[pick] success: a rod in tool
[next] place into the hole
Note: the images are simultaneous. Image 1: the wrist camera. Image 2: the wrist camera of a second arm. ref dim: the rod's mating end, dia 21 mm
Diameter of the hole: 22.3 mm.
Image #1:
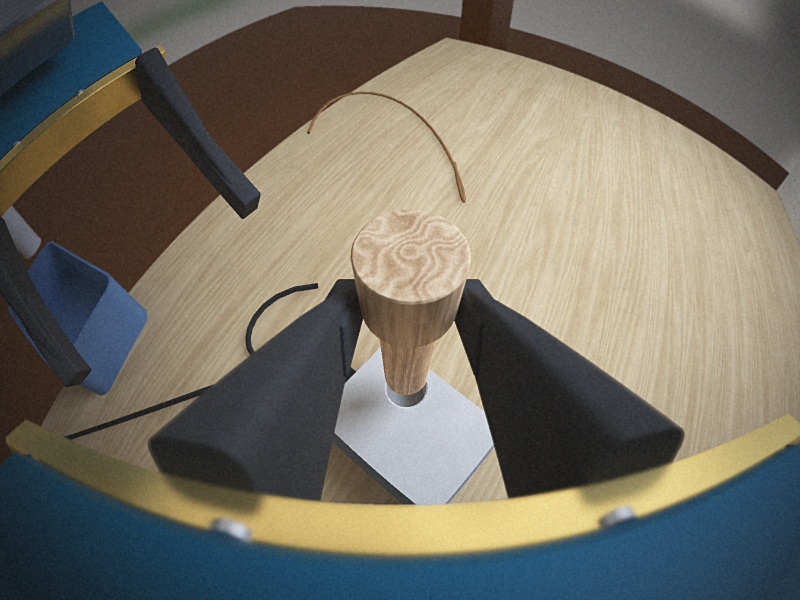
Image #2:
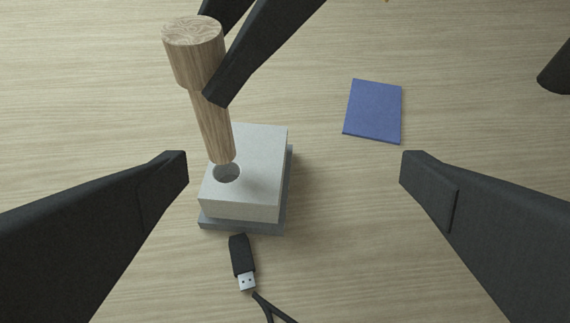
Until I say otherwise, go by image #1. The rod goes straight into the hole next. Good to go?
Yes. It's lined up and straight, so push it straight in.
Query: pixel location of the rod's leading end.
(406, 374)
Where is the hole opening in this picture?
(406, 387)
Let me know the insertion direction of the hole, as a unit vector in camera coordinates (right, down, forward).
[0.00, 0.52, 0.85]
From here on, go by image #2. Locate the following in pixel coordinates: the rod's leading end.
(222, 153)
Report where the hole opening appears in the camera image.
(226, 171)
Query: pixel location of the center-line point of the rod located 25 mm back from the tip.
(216, 131)
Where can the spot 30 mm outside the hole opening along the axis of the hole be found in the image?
(220, 147)
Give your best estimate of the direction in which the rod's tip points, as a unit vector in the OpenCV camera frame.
[-0.03, 0.61, 0.79]
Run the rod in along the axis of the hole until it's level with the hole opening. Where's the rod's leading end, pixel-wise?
(226, 171)
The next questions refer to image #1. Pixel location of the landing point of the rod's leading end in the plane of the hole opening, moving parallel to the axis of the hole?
(405, 387)
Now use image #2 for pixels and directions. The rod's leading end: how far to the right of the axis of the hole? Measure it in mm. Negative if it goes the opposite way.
0
